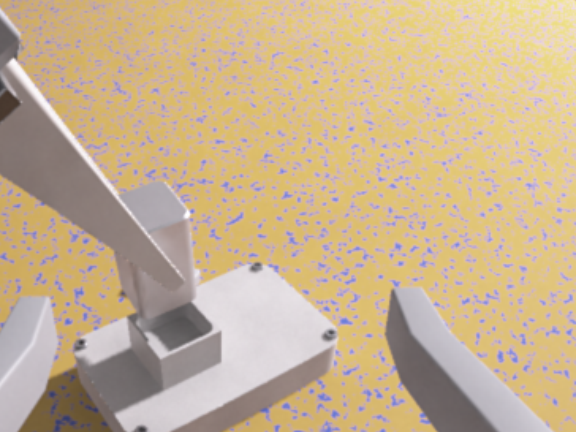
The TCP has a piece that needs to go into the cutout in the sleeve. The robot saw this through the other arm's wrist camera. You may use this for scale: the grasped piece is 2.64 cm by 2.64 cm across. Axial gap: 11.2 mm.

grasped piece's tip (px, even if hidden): [158, 290]
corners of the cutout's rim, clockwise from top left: [130, 316], [184, 293], [217, 329], [161, 355]
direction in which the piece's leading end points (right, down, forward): [0.05, 0.72, 0.69]
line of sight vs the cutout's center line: 45°
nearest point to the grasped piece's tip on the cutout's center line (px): [171, 304]
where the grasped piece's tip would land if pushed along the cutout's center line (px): [160, 309]
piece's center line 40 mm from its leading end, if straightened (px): [151, 213]
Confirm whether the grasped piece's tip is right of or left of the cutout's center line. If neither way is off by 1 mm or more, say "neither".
left
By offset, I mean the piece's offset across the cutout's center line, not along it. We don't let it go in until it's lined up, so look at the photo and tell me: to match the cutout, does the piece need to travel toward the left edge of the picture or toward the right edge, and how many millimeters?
Toward the right edge, 5.1 mm
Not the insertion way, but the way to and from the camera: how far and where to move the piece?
9.0 mm closer to the camera
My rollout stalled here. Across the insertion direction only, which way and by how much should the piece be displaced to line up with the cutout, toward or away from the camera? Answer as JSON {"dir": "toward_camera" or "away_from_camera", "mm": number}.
{"dir": "toward_camera", "mm": 9.0}
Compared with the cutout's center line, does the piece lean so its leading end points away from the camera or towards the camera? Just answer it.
away
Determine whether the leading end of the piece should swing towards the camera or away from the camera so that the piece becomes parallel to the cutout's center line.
towards
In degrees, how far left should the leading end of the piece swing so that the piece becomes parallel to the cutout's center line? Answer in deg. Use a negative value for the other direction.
2
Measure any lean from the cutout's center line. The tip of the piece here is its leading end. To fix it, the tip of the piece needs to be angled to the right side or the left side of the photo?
It needs to be angled to the left side.
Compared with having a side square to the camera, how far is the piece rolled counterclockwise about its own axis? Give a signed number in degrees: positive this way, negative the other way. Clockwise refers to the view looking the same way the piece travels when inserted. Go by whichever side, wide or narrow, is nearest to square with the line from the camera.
19
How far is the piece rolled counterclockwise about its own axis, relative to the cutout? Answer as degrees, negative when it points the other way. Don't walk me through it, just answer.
-5
